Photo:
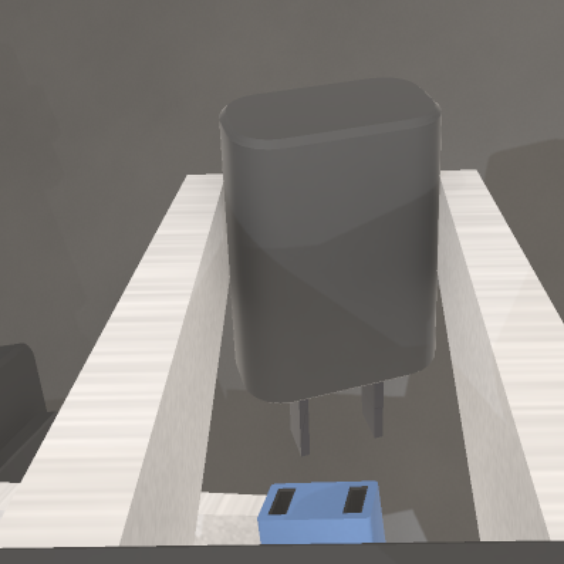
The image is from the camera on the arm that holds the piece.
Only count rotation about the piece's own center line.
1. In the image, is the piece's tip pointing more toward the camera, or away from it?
Away
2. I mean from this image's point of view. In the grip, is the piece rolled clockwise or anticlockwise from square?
Anticlockwise
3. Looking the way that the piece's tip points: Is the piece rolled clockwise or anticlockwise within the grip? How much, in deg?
18° anticlockwise
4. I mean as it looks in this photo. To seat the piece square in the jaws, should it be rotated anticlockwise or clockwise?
Clockwise
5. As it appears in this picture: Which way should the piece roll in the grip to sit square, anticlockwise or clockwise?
Clockwise
